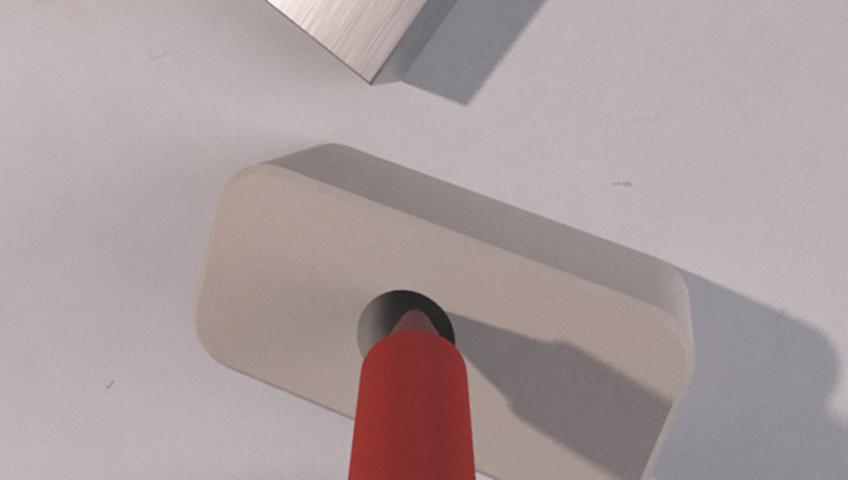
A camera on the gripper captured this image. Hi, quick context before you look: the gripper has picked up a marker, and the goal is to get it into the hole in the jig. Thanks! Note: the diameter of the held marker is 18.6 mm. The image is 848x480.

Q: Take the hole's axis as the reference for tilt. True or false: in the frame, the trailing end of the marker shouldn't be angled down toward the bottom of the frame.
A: True

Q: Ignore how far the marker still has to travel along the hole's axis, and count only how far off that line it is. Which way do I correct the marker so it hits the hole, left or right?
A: left

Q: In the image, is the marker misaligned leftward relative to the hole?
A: No

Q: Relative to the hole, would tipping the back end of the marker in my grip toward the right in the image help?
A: No

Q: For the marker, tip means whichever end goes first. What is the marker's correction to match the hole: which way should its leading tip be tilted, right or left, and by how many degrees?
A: Right, 14 degrees

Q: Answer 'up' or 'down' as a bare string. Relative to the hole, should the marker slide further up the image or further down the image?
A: down

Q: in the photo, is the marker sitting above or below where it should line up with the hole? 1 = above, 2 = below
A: 1

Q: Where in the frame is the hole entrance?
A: [405, 339]

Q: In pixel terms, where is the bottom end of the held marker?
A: [415, 307]

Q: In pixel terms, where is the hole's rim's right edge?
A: [455, 343]

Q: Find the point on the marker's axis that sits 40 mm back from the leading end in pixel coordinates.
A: [412, 427]

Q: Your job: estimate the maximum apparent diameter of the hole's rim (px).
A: 103 px

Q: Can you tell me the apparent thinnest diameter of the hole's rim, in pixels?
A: 93 px

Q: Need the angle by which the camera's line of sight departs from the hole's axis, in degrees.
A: 25 degrees

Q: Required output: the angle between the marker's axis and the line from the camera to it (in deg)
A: 28 degrees

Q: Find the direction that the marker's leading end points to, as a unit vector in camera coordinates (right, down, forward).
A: [0.00, -0.41, 0.91]

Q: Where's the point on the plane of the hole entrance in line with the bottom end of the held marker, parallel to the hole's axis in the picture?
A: [416, 305]
